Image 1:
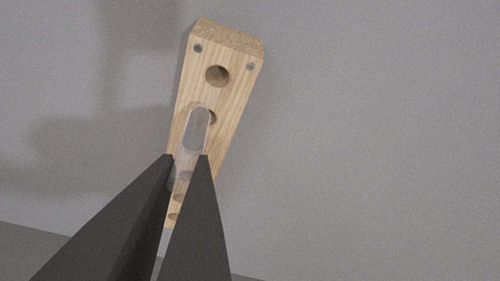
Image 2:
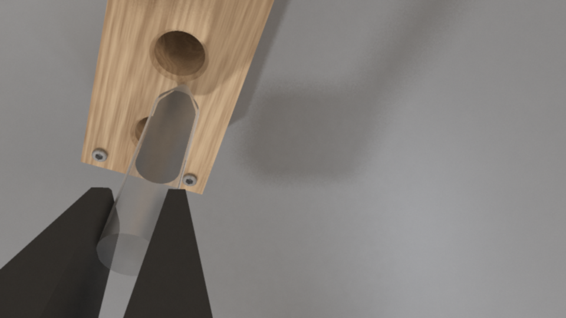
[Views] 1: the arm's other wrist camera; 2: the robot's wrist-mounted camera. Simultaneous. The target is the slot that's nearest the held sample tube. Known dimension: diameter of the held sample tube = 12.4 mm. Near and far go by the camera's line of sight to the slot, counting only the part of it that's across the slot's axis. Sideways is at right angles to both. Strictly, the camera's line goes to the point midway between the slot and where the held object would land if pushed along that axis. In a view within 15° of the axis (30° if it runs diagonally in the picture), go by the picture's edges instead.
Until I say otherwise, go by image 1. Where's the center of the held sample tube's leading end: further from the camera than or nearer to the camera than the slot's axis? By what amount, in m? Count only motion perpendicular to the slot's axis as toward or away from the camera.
0.0098 m nearer
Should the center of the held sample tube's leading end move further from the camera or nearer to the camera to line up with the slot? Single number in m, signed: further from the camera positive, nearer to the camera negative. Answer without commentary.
+0.0098
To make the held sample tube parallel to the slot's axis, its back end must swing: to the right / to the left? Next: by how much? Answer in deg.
1 deg left
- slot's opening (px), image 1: [205, 118]
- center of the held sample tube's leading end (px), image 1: [202, 104]
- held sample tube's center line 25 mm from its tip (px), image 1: [196, 130]
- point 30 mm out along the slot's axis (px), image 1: [196, 150]
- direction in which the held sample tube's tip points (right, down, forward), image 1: [-0.01, -0.66, 0.75]
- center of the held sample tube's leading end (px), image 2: [183, 88]
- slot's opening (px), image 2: [179, 56]
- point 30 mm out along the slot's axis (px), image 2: [157, 118]
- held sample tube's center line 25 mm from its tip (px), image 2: [166, 140]
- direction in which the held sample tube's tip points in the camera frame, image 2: [0.03, -0.62, 0.78]
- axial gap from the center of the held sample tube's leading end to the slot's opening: 0.0002 m
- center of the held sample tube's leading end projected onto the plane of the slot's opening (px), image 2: [183, 88]
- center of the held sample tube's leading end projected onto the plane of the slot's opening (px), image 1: [202, 104]
